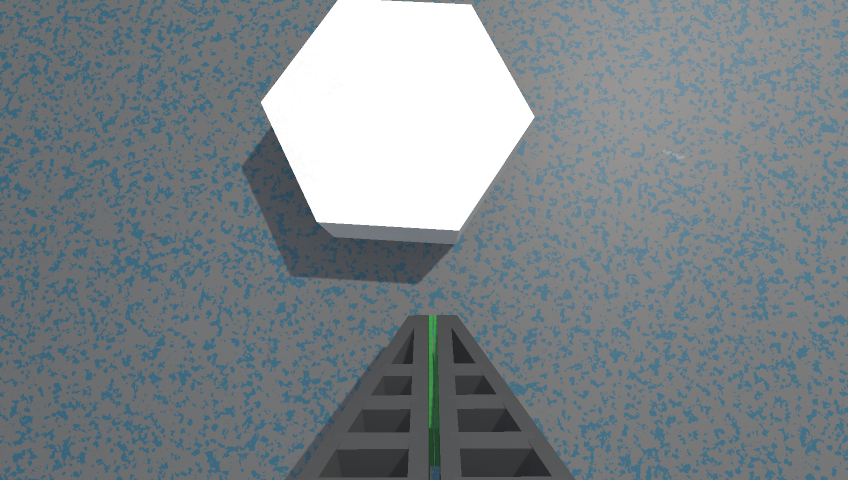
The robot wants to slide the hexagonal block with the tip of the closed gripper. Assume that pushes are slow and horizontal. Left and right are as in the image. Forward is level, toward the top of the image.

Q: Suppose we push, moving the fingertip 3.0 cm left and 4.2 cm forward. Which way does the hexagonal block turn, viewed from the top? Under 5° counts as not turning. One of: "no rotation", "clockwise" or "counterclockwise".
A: clockwise

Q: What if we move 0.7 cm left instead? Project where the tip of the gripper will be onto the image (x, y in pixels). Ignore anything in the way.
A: (404, 333)

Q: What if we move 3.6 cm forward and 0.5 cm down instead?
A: (432, 200)

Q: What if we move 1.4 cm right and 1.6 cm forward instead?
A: (485, 270)
